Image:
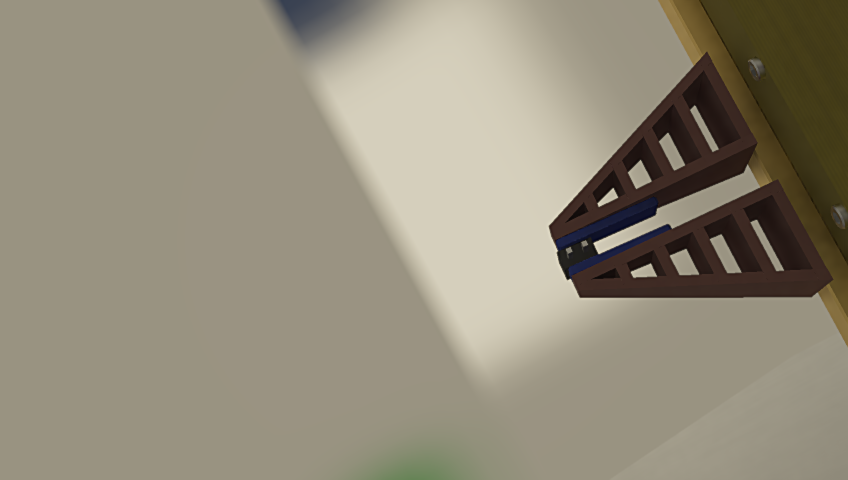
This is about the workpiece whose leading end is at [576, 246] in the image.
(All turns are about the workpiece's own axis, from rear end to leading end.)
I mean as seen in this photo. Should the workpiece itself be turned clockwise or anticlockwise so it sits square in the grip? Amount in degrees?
0.0°
